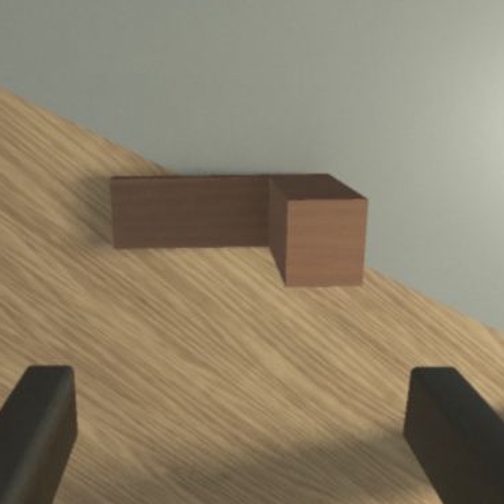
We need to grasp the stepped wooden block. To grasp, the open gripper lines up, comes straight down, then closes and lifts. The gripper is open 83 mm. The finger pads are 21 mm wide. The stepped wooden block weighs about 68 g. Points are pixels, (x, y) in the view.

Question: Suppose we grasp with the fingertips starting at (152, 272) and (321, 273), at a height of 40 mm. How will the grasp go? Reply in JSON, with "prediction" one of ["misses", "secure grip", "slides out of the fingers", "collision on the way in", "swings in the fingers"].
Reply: {"prediction": "collision on the way in"}
